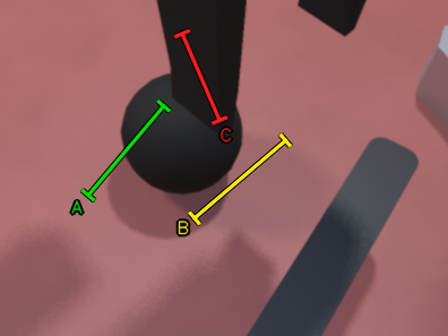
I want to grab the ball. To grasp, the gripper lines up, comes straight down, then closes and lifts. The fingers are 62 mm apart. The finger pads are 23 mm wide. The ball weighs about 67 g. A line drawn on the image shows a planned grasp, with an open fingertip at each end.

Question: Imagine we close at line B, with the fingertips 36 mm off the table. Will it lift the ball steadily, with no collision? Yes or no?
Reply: No
